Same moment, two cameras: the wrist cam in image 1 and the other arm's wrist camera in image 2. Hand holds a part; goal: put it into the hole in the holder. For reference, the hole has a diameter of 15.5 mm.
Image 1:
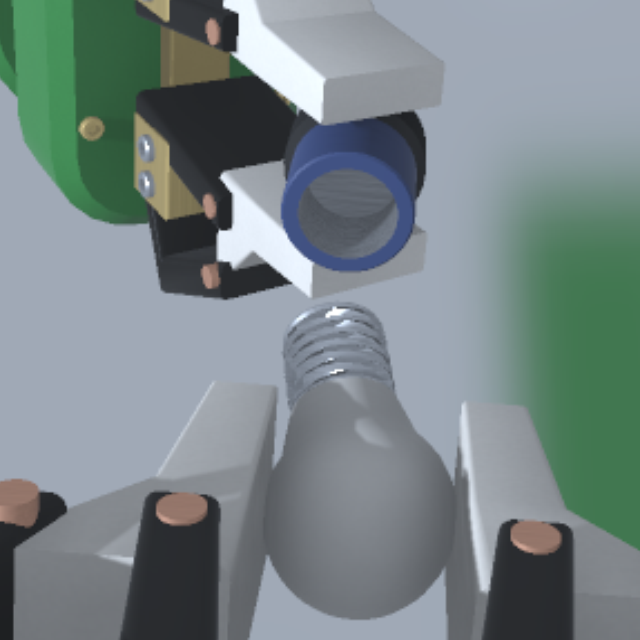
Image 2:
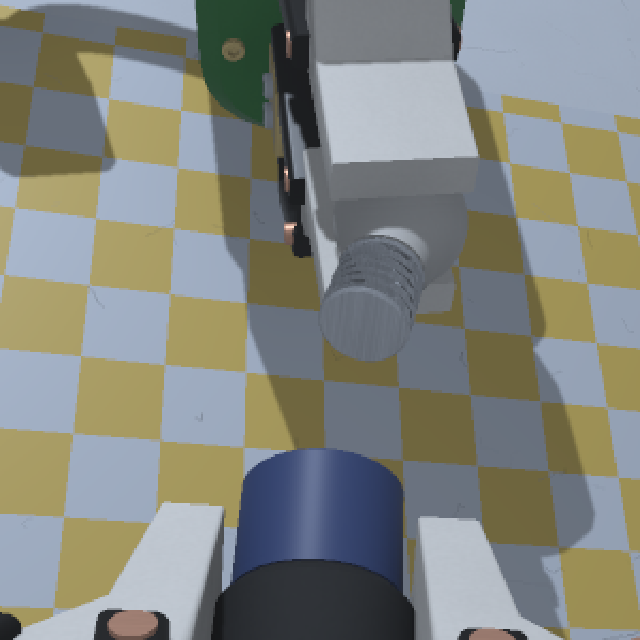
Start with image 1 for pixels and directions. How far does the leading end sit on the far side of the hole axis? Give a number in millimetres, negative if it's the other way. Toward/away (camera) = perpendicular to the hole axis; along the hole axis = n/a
4.2
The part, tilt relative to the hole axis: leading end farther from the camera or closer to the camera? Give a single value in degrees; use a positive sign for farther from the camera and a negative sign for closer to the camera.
-10.9
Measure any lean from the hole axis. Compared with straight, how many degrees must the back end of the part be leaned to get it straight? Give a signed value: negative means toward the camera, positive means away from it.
-10.9°
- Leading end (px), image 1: (332, 336)
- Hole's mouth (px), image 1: (347, 214)
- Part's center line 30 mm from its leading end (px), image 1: (361, 524)
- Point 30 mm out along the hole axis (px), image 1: (332, 319)
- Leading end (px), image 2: (362, 327)
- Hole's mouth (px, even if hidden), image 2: (323, 490)
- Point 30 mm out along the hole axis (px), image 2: (334, 312)
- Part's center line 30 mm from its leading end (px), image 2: (401, 217)
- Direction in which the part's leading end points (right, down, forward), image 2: [-0.21, 0.58, -0.79]
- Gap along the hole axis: 27.6 mm
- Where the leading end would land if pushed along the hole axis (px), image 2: (355, 493)
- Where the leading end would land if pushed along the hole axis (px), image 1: (346, 238)
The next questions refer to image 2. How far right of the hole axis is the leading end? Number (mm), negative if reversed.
4.2
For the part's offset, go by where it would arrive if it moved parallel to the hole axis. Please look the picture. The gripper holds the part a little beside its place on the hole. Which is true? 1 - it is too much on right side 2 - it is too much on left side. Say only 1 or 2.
1
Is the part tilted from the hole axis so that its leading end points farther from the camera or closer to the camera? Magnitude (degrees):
Closer, 11.8 deg
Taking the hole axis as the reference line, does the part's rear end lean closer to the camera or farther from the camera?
Farther
